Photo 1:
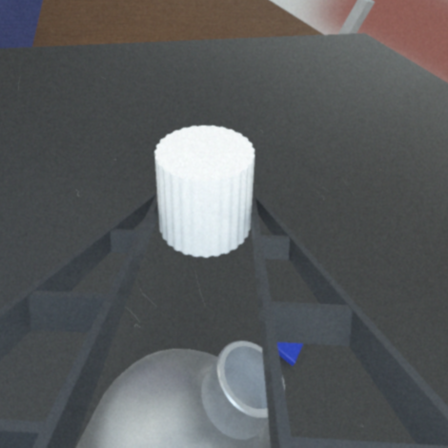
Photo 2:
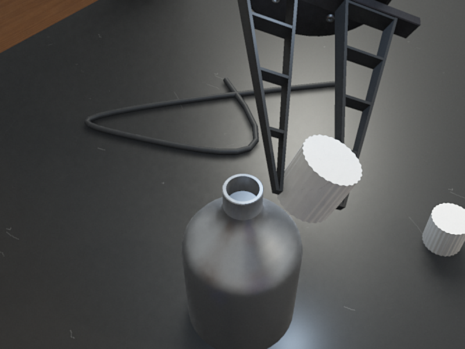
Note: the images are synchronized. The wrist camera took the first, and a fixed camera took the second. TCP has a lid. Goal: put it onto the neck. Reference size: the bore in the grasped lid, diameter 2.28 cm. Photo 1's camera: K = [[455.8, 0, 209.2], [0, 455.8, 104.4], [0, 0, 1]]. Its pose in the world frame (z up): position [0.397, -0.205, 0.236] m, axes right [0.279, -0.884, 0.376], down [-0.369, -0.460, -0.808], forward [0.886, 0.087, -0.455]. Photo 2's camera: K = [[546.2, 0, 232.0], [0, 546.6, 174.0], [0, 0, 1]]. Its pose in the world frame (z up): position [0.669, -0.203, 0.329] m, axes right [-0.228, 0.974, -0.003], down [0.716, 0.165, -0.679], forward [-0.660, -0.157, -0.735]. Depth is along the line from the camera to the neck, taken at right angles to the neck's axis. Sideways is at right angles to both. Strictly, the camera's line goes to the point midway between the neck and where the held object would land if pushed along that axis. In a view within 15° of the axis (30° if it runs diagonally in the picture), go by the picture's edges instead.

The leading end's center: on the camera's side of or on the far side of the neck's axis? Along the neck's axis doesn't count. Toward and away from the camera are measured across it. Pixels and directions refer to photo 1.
Far side
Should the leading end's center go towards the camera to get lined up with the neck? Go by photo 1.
Yes
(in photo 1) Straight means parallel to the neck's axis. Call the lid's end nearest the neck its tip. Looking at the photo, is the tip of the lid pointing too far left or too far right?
It's pointing too far right.
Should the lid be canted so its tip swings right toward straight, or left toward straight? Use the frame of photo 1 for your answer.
Left
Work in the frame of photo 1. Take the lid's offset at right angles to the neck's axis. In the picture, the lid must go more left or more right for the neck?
More right
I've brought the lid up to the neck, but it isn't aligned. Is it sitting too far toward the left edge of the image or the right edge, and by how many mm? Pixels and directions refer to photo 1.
The left edge, 35.1 mm
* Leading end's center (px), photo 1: [204, 222]
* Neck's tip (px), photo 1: [252, 375]
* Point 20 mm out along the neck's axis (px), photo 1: [283, 335]
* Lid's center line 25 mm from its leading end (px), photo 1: [204, 154]
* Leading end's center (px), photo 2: [303, 197]
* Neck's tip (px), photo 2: [242, 188]
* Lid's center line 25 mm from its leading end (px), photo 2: [331, 161]
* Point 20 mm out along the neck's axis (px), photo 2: [243, 161]
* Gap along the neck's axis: 24.0 mm
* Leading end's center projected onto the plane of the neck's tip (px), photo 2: [298, 230]
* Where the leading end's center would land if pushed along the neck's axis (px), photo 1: [178, 272]
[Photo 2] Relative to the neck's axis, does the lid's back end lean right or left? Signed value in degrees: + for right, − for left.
+22
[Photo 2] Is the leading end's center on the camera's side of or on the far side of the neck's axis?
Camera's side
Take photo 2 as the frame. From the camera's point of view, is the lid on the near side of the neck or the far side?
The near side.
